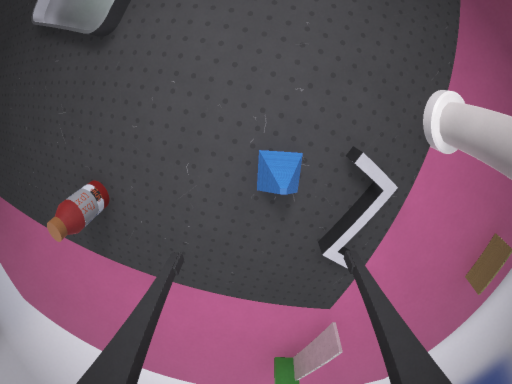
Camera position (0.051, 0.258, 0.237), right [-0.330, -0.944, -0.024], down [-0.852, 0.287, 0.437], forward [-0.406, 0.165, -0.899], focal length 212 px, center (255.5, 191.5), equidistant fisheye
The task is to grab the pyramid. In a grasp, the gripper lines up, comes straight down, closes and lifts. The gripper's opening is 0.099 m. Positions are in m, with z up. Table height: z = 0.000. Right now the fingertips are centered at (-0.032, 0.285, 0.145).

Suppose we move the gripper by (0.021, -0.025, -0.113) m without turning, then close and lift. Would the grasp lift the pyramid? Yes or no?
No

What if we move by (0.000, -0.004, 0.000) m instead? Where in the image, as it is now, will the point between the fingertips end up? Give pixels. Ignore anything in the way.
(270, 256)

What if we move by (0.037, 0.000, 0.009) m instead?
(239, 216)

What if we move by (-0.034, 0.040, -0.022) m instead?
(229, 278)

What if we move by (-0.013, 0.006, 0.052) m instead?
(260, 351)
